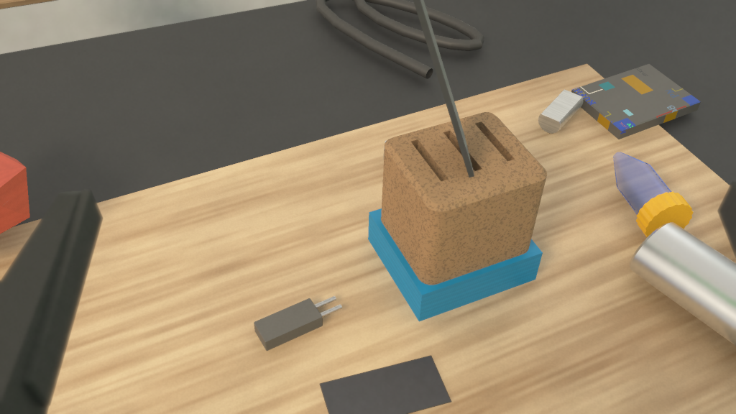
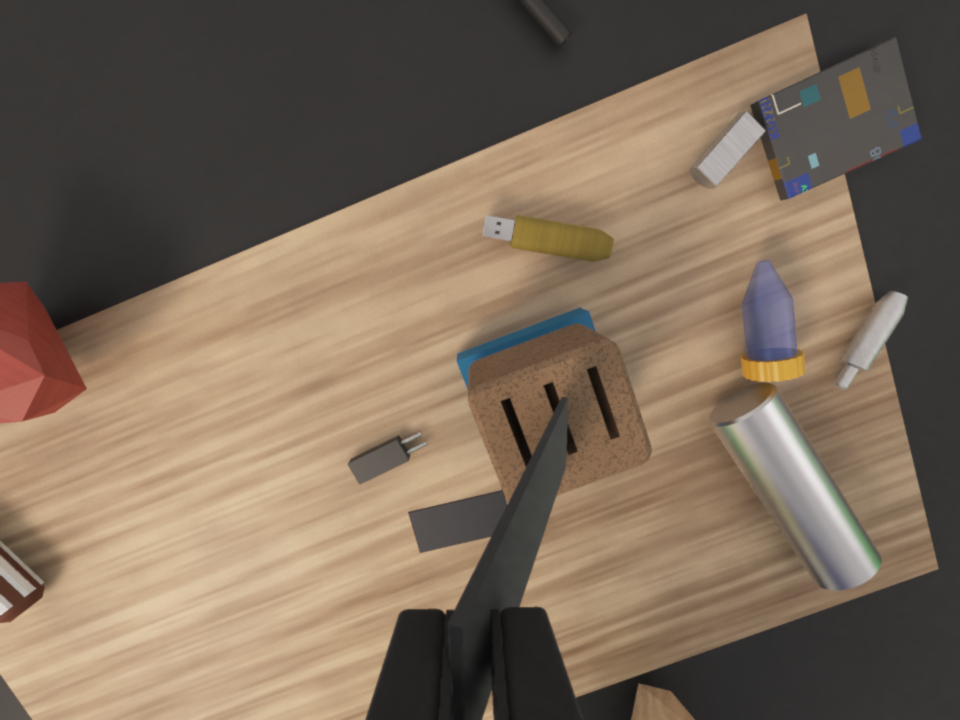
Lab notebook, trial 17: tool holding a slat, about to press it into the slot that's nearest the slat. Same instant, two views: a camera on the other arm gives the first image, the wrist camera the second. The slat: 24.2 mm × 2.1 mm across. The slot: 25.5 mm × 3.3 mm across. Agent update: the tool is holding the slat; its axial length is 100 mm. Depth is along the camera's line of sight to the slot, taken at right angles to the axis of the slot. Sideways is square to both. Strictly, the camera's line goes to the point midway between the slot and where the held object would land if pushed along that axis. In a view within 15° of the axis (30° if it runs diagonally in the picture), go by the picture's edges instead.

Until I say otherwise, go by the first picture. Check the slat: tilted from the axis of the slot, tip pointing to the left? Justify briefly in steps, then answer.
Tip at (466, 155)
50 mm back along its center line: (436, 56)
If it were straight, that would be at (482, 44)
The difference has a component of 44.4 px to the left
At about 2.93 px/mm, that's 44.4 / 2.93 = 15.2 mm
Its rear end leans asin(15.2 / 50) = 18° that way, so its tip points to the right
=> No
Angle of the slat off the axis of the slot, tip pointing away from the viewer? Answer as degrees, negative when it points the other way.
8
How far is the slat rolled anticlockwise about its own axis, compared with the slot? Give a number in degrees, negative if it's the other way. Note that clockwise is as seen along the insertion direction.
-20
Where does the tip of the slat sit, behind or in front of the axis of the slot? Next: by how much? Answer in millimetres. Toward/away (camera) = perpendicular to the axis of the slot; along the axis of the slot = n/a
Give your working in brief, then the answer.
The first picture: tip at (466, 155), slot at (462, 150)
The second picture: tip at (563, 432), slot at (560, 418)
Let g be the gap along the axis, d the offset away from the first picture's camera, and s the offset to the right in the first picture
s ≈ 2.0 mm
In the first picture it looks -1.8 mm out along the axis: 0.77 g + 0.64 d = -1.8
In the second picture it looks 4.2 mm out along the axis: 0.36 g - 0.67 d + 0.66 s = 4.2
Solving: g = 0.9 mm, d = -3.8 mm
=> 3.8 mm in front
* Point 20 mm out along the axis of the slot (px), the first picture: (467, 109)
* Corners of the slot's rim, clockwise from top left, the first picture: (443, 132), (450, 130), (482, 169), (474, 171)
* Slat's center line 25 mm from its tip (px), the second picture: (550, 465)
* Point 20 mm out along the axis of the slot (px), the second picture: (573, 440)
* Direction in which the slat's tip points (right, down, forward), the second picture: [0.31, -0.23, 0.92]
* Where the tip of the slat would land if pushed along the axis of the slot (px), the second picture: (563, 431)
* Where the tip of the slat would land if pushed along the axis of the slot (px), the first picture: (466, 157)
